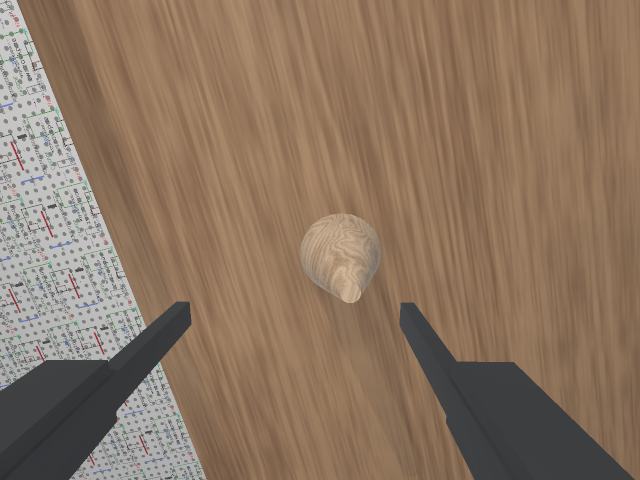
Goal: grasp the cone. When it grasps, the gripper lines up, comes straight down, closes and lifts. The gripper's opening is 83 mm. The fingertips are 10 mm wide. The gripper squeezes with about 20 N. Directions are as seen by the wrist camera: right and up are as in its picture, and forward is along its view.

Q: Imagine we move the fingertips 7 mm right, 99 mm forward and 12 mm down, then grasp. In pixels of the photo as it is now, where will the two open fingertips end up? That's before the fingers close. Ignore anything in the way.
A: [259, 296] and [373, 296]

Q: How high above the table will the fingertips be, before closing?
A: 82 mm

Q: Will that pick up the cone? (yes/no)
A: no

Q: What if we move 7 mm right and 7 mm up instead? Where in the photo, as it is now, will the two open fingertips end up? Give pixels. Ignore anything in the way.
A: [209, 294] and [416, 295]

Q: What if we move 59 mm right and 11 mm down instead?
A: [338, 338] and [545, 339]

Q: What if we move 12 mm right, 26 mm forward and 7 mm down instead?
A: [239, 313] and [410, 314]

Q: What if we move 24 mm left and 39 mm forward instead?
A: [176, 294] and [333, 294]

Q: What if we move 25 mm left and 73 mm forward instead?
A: [201, 284] and [331, 285]

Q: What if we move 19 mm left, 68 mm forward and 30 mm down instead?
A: [206, 334] and [339, 335]

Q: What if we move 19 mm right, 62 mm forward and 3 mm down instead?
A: [266, 292] and [404, 293]

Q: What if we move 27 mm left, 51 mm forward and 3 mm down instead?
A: [181, 295] and [328, 296]
